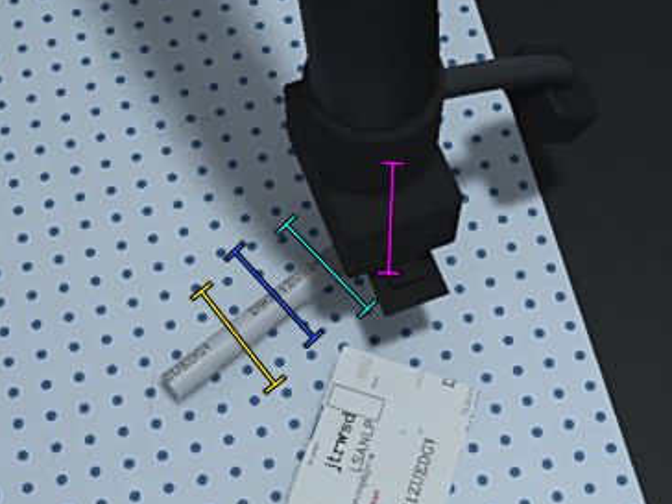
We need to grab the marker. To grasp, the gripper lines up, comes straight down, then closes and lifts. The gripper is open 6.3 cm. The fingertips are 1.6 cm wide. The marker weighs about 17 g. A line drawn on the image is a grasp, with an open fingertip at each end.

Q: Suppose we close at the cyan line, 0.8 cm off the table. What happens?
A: It's held firmly, and lifts cleanly.
